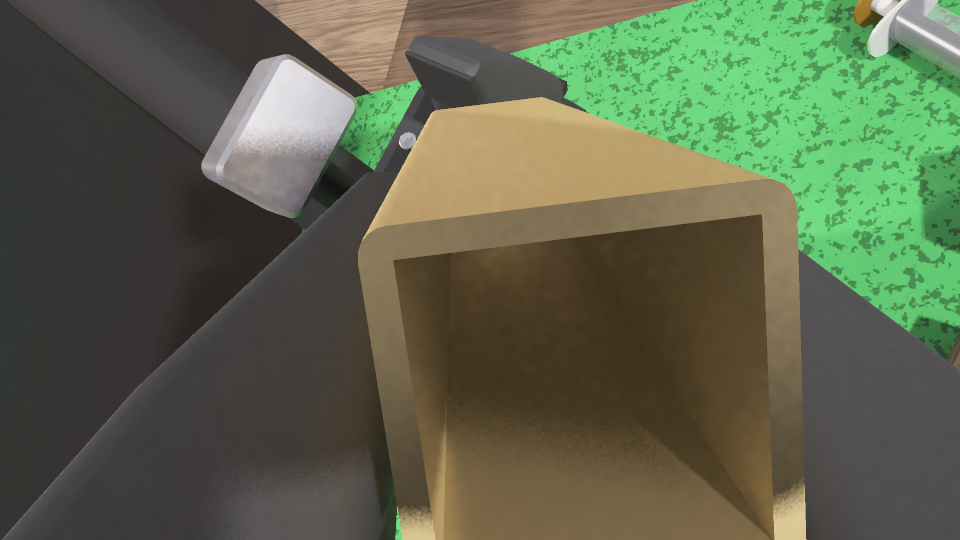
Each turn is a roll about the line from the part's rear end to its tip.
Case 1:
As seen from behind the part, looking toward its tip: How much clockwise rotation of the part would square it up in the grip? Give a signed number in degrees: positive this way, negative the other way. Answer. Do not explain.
7
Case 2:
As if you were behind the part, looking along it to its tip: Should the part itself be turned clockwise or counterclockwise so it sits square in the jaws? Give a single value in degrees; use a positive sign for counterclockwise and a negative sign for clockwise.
-7
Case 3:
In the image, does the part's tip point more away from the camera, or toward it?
Away
